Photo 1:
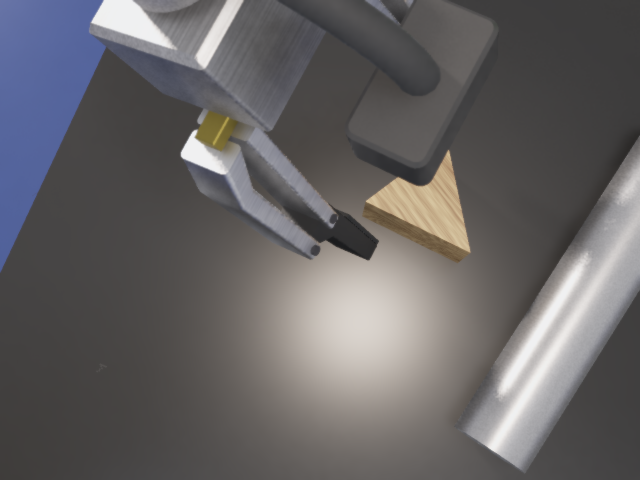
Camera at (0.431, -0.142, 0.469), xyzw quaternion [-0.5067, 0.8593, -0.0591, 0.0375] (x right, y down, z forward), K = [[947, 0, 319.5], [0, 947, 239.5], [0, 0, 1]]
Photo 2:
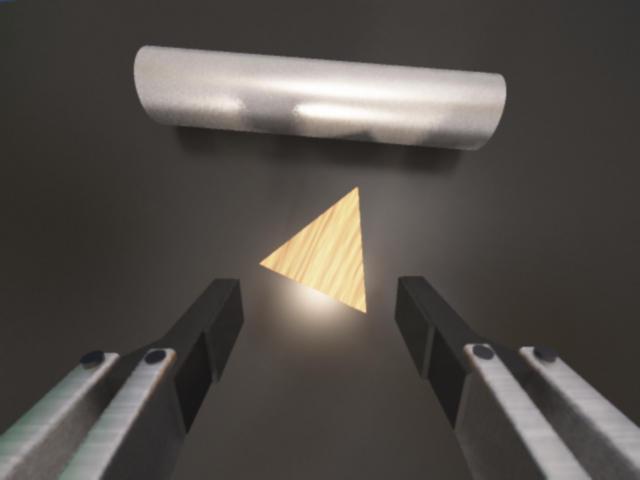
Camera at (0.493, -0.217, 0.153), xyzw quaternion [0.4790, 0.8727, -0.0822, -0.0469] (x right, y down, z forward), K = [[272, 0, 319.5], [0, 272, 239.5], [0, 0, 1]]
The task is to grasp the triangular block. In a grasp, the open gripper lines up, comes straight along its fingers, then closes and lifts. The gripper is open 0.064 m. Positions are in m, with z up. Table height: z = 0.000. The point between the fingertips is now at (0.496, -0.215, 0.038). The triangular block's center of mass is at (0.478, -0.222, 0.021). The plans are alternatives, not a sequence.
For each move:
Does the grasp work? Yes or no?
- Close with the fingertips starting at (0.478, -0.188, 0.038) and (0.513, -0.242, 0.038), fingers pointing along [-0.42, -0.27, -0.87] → No
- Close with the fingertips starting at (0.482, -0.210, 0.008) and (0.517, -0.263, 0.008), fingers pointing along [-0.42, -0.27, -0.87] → No
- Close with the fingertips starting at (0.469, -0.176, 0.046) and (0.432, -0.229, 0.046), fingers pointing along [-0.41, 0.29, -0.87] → No
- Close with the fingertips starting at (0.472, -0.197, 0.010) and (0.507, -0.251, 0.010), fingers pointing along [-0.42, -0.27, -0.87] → Yes
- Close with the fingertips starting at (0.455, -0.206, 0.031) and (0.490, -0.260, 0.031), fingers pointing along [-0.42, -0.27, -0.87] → Yes
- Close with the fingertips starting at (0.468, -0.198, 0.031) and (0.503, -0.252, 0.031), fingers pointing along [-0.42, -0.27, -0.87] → Yes
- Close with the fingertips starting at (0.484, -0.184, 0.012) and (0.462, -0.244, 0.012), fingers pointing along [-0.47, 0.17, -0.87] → Yes
